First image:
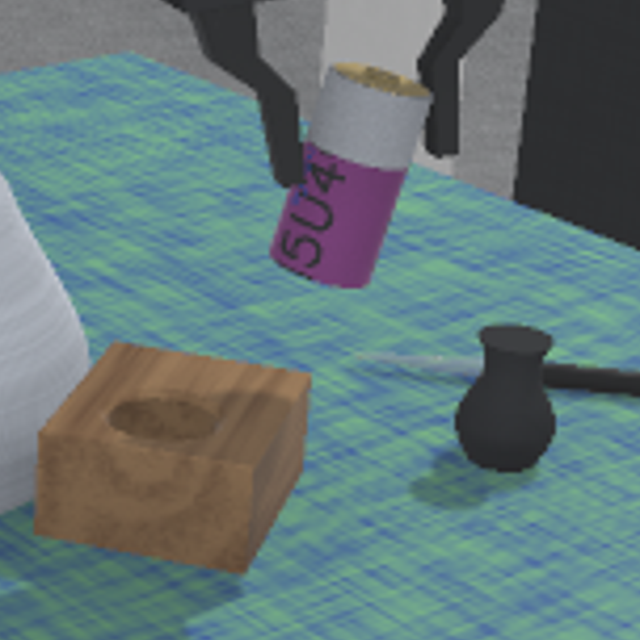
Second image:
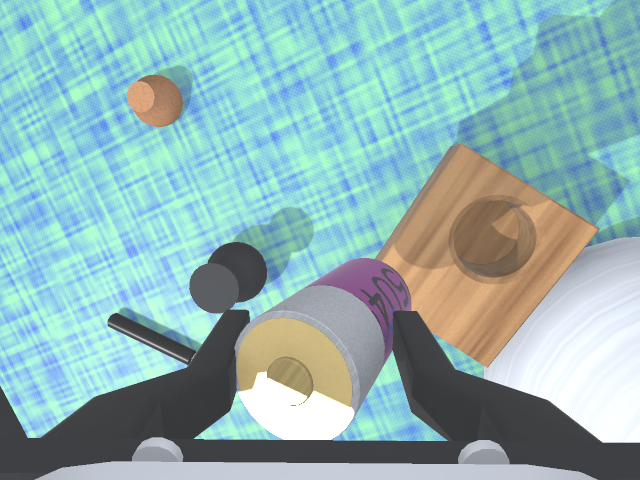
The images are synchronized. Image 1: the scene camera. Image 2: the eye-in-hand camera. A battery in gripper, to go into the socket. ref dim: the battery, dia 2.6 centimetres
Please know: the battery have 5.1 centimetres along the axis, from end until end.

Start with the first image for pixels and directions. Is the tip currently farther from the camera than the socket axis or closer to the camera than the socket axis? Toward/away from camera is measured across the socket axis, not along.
farther
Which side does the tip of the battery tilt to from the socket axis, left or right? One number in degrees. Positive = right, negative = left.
-13
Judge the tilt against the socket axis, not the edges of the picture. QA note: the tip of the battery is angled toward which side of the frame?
Left
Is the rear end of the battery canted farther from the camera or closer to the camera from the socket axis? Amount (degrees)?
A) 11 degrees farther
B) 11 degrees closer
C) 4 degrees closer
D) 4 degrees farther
D
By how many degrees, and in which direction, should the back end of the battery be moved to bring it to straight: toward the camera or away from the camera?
4°, toward the camera
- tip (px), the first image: (318, 268)
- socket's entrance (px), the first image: (163, 413)
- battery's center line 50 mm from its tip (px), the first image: (381, 78)
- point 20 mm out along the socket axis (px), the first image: (168, 338)
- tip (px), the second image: (367, 301)
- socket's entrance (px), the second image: (495, 240)
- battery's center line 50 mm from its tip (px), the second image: (291, 379)
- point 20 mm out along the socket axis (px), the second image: (512, 252)
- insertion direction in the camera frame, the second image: [0.16, -0.18, 0.97]
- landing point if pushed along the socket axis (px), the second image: (371, 274)
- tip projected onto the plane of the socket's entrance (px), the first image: (308, 381)
